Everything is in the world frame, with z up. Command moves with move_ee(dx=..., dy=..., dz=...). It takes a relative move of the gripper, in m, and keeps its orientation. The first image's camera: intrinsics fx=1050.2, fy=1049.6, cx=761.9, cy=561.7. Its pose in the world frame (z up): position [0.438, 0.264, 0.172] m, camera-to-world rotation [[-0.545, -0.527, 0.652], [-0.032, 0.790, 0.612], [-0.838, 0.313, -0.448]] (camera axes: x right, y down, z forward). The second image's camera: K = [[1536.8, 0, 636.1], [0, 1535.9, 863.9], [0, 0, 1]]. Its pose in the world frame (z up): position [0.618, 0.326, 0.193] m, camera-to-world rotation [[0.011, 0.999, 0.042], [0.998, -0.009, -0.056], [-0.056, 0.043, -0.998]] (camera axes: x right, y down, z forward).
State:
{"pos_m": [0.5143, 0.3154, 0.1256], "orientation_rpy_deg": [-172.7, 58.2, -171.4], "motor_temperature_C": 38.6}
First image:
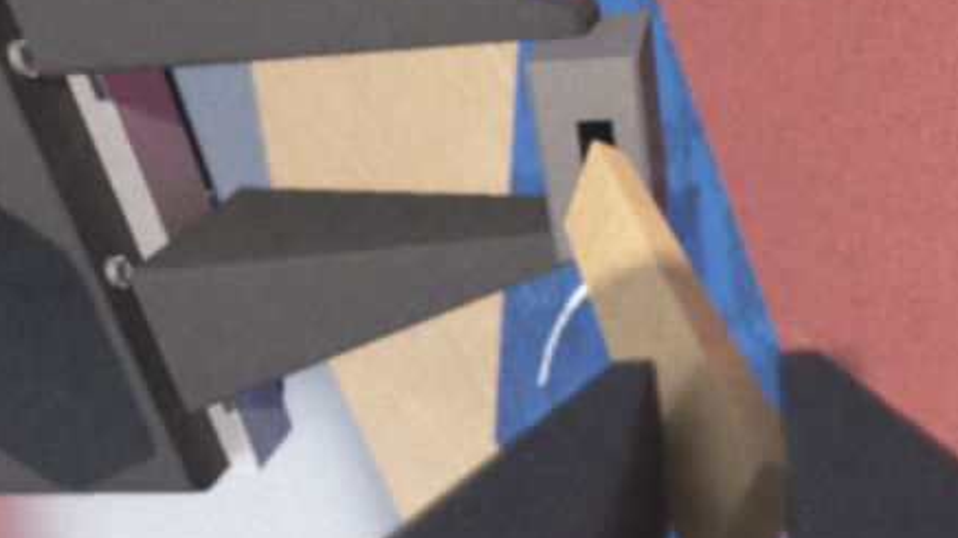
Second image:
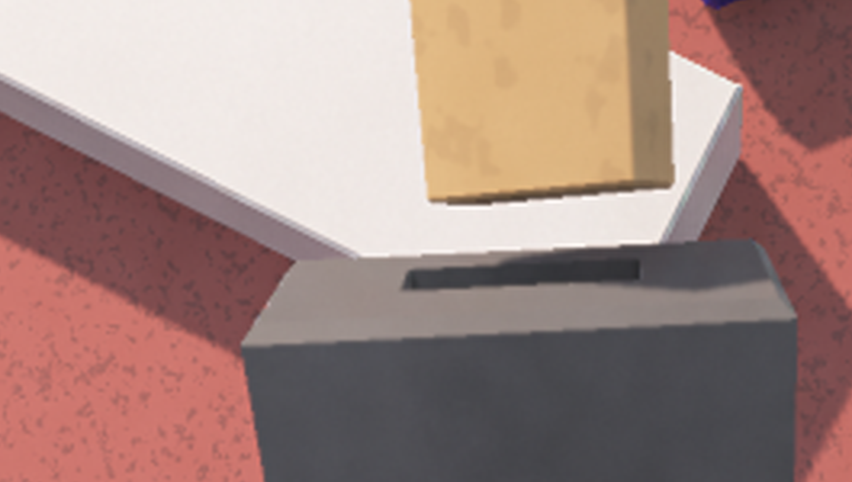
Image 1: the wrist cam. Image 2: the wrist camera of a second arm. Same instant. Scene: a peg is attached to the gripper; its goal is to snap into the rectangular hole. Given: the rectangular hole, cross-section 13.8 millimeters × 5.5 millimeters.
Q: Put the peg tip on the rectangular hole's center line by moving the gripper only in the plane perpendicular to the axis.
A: move_ee(dx=-0.0003, dy=-0.0020, dz=-0.0006)
